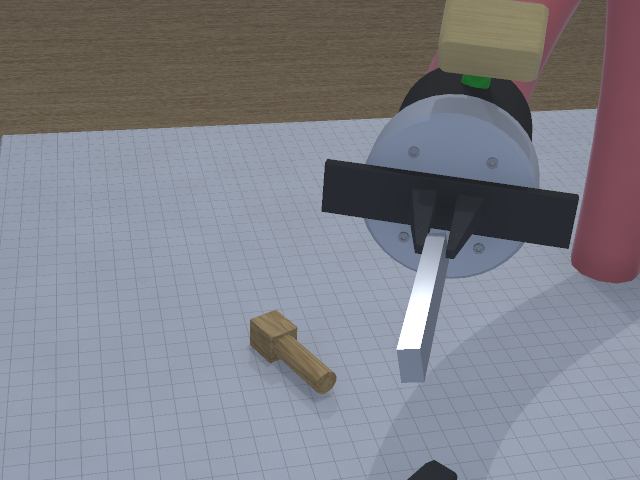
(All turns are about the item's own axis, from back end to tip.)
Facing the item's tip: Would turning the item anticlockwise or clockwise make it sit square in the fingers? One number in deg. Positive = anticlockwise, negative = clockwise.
-13
